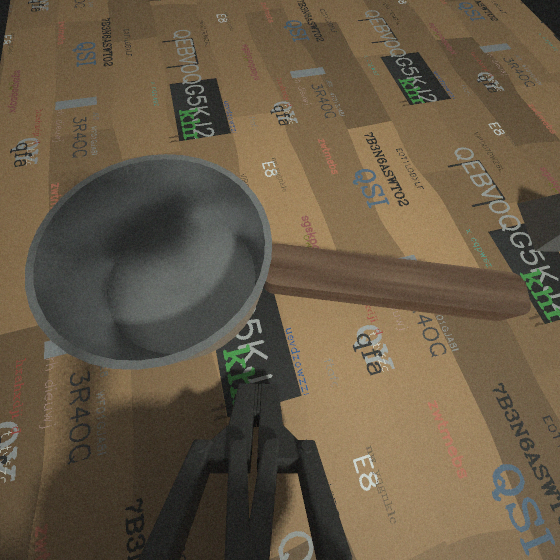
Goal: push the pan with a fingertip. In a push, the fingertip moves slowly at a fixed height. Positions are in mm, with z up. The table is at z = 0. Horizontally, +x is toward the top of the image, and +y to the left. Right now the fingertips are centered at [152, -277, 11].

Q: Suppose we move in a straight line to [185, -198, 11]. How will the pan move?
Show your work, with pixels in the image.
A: The push goes from [258, 391] to [119, 327].
In the image, it goes mostly left.
The center of mass is at [193, 271]. Projected to the push's height, it's at [197, 277].
The push's line passes below the center of mass.
Pushing left, below the center of mass, turns it clockwise.
Answer: It slides, and turns clockwise by about 30° (seen from above).
